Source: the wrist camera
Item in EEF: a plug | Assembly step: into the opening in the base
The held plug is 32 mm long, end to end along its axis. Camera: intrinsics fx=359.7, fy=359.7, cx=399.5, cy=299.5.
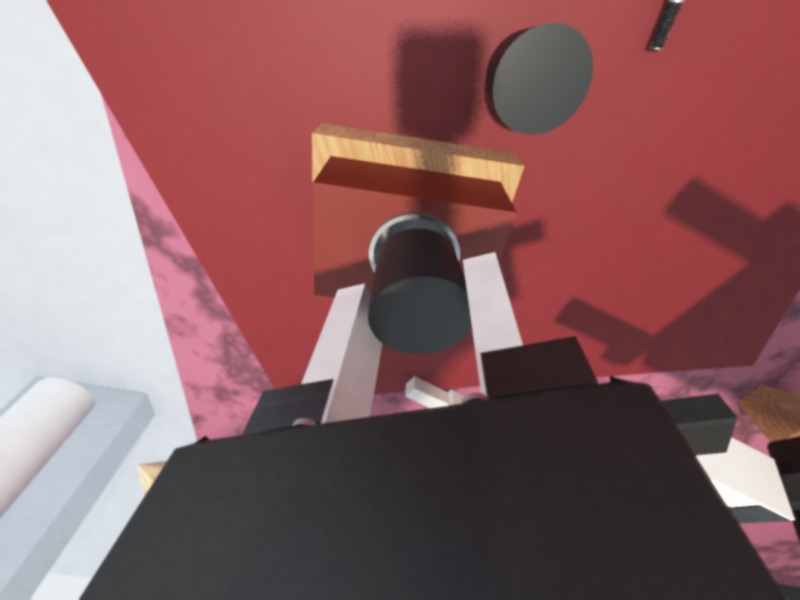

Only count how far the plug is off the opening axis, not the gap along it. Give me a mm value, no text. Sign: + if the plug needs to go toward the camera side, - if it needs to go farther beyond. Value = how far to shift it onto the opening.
-1.4

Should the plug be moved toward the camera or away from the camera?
away from the camera

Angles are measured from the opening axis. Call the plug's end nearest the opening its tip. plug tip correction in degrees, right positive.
3

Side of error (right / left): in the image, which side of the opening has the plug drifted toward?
Right

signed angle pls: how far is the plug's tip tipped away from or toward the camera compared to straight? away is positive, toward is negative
-4°
